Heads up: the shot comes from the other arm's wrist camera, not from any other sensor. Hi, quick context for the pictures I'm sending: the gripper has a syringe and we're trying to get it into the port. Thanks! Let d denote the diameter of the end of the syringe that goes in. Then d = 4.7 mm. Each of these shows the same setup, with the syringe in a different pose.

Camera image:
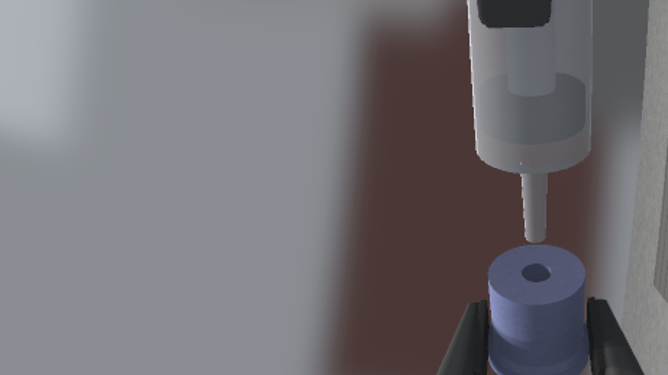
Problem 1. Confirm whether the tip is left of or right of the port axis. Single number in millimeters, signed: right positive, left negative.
0.0

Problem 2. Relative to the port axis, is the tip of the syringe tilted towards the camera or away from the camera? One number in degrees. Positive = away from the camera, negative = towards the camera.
0

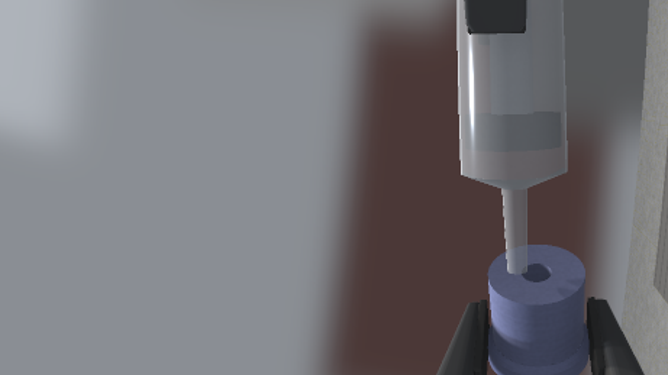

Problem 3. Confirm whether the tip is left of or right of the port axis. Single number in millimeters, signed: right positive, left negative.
-3.6

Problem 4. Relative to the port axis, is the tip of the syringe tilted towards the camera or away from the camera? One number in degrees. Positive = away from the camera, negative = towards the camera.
-21

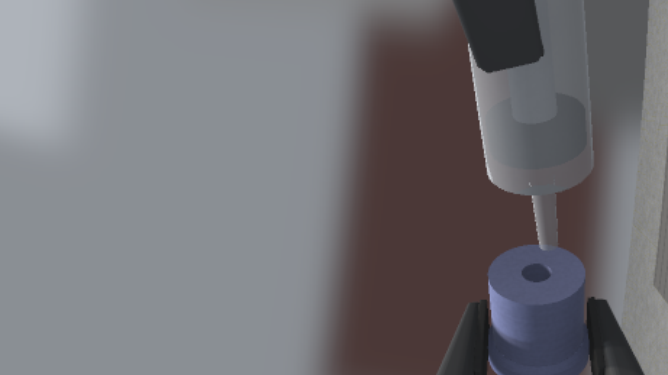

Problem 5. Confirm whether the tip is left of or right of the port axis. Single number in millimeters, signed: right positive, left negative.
2.5

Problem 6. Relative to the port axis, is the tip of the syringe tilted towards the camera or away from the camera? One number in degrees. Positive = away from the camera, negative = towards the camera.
3

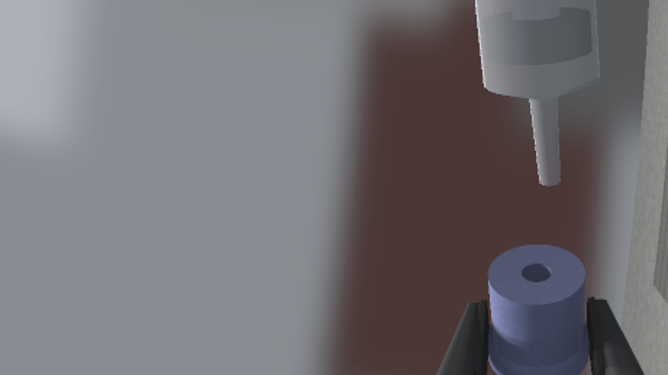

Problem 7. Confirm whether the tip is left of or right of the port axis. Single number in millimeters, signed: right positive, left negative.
2.8

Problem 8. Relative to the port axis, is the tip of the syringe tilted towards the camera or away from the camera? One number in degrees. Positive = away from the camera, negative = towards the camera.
-4

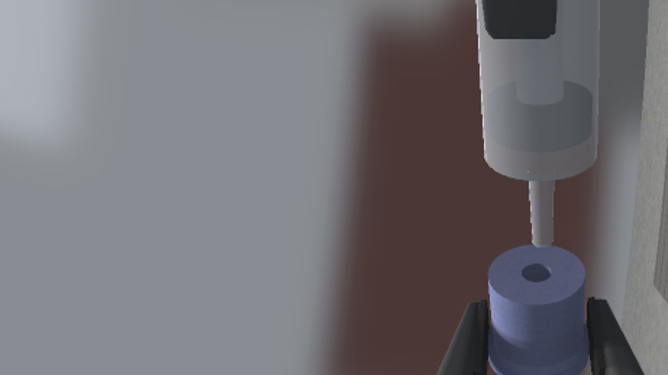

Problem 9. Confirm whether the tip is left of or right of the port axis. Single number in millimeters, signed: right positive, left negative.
1.3

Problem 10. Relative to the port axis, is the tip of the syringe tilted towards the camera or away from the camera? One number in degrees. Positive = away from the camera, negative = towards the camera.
0

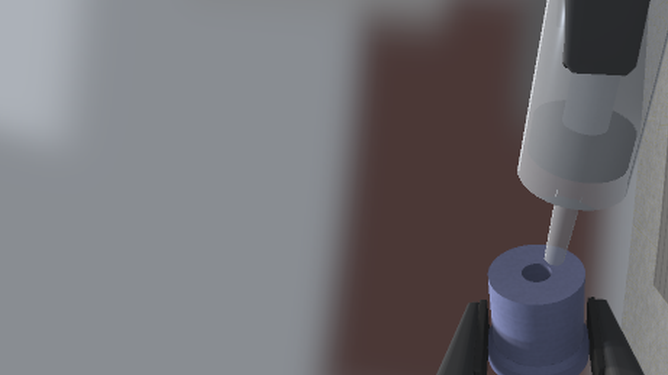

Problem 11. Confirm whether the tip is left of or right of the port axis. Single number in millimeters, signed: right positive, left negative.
3.4

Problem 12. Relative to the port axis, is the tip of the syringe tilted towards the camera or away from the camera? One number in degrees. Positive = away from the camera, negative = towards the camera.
3

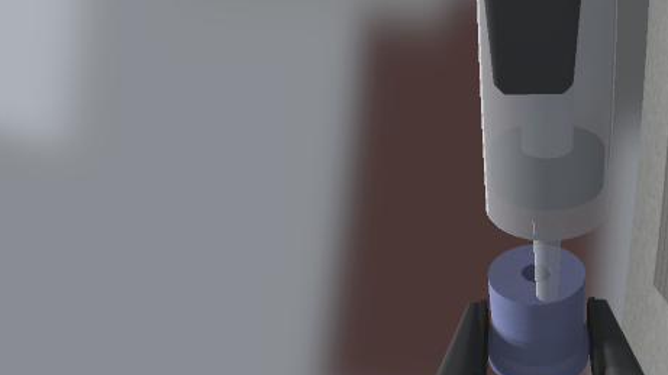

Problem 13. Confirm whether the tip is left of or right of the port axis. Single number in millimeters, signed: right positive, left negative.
1.8

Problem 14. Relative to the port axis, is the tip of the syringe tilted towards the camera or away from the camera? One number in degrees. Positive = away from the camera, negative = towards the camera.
0

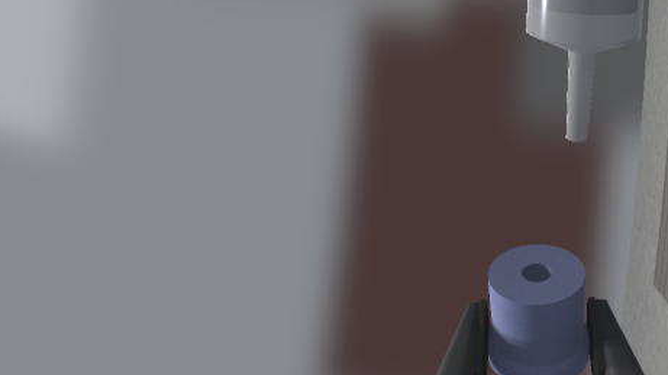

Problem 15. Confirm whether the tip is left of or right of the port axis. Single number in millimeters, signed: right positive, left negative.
7.5

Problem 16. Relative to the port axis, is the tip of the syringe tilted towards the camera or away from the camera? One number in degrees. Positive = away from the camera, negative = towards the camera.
-4
